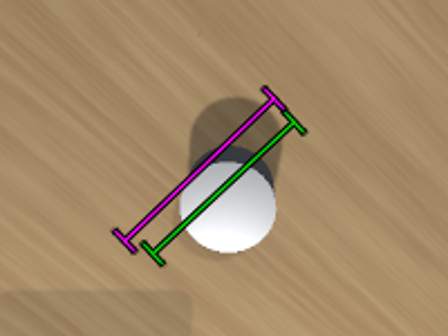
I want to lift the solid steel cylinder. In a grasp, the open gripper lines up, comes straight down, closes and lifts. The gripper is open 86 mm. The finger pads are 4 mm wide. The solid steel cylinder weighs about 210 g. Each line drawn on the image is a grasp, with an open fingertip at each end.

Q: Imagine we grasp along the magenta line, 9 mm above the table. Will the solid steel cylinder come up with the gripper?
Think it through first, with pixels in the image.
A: Open fingertips: [124, 240] and [273, 98]
Way in: clear.
The fingers overlap it by 16 mm from their tips.
They only catch its edge, so the first finger pushes it aside.
Answer: No.
